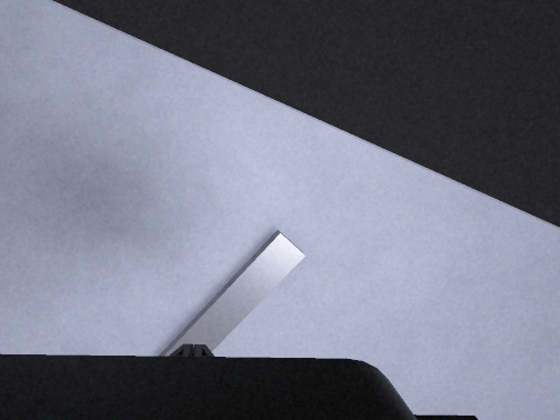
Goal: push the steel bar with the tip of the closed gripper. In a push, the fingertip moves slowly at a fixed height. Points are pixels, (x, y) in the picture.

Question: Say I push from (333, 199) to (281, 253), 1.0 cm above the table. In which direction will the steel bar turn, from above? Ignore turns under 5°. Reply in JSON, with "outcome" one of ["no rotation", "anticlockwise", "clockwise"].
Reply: {"outcome": "no rotation"}
